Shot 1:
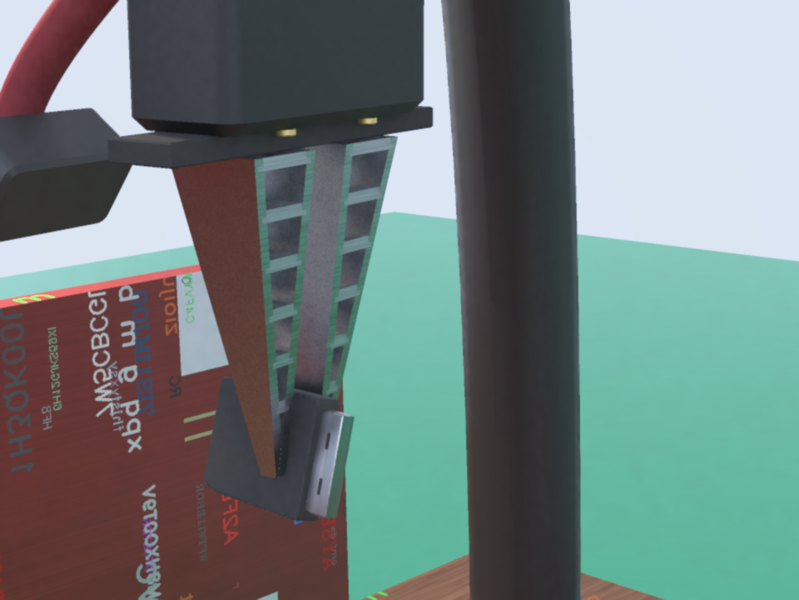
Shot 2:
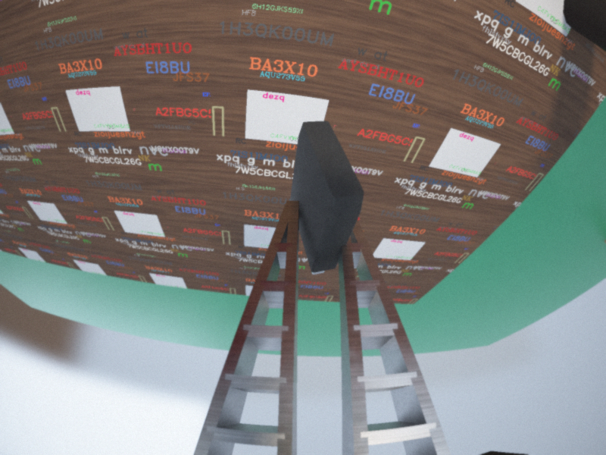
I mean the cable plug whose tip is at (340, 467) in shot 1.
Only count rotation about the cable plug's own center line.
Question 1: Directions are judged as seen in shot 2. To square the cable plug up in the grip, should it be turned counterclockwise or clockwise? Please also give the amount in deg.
clockwise, 15°
